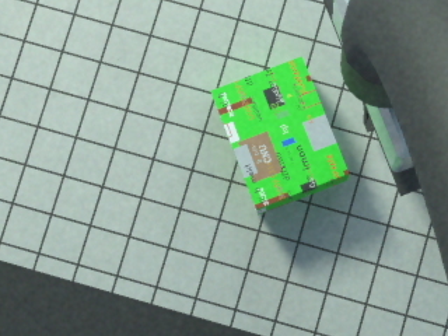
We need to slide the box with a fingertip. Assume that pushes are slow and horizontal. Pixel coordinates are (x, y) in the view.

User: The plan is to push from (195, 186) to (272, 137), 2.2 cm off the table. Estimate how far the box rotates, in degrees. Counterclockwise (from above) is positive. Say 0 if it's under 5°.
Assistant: 0
